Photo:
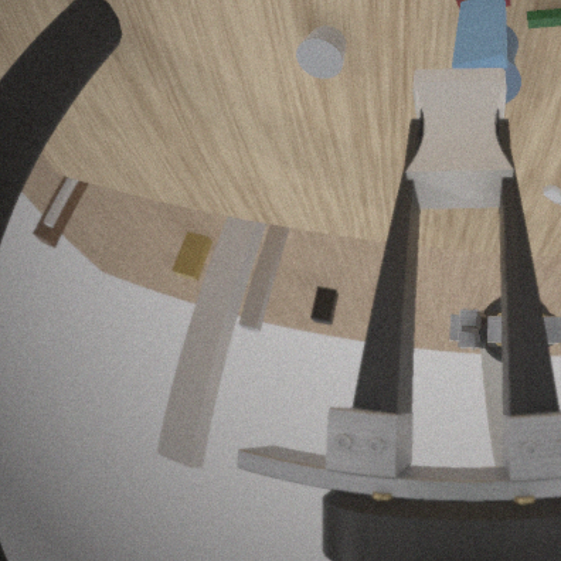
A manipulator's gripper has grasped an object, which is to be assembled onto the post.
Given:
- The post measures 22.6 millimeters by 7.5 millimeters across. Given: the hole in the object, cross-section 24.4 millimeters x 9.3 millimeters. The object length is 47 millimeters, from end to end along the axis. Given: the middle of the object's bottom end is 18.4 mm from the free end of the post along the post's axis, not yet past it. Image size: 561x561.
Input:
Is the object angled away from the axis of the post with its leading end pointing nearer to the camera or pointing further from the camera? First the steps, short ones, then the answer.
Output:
Leading end at [459, 85]
30 mm back along its center line: [460, 148]
If it were straight, that would be at [453, 143]
The difference has a component of 5.0 px further from the camera
At about 1.96 px/mm, that's 5.0 / 1.96 = 2.6 mm
Its tail end leans asin(2.6 / 30) = 5° that way, so its leading end points nearer to the camera
Answer: Nearer
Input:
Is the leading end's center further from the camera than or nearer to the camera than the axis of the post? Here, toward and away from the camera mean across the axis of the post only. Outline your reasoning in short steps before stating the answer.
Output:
Leading end at [459, 85], post at [479, 66]
Gap along the axis ≈ 18.4 mm
Pushed straight on, it lands at [462, 57]
Its miss has a component of 7.9 px nearer to the camera
Scale that way ≈ 1.89 px/mm
Offset = 7.9 / 1.89 = 4.2 mm
Answer: Nearer
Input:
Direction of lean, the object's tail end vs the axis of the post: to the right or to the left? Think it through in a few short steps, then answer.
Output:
Leading end at [459, 85]
30 mm back along its center line: [460, 148]
If it were straight, that would be at [453, 143]
The difference has a component of 6.7 px to the right
At about 2.96 px/mm, that's 6.7 / 2.96 = 2.3 mm
Its tail end leans asin(2.3 / 30) = 4° that way, so its leading end points to the left
Answer: Right
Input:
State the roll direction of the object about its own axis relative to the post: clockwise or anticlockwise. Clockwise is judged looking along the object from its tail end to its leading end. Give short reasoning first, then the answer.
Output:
Across its leading end, its midline runs from [416, 86] to [503, 85]
Matched to the post, that would run from [419, 95] to [502, 75]
So it's rolled about 18° clockwise
Answer: Clockwise
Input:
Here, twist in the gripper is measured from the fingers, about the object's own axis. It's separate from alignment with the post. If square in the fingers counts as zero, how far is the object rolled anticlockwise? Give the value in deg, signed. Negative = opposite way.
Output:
0
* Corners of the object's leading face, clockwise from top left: [414, 69], [504, 67], [502, 101], [418, 103]
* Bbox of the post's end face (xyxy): [451, 54, 507, 79]
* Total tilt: 6 deg
